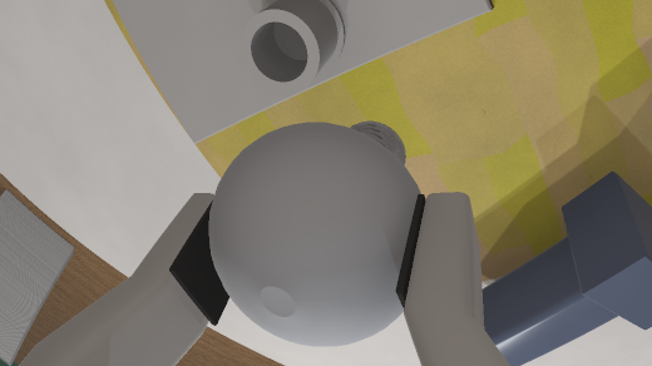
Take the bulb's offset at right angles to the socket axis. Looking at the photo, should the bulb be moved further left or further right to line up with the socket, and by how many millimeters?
Further left, 31.1 mm
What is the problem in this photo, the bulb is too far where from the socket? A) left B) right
B
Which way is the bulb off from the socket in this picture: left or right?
right
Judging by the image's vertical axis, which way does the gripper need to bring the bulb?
Up
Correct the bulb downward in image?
No
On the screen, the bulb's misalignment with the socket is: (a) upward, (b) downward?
(b) downward
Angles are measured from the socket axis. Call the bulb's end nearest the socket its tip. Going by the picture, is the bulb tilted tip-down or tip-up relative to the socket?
tip-down
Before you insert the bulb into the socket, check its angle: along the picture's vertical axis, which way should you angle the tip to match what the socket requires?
Up
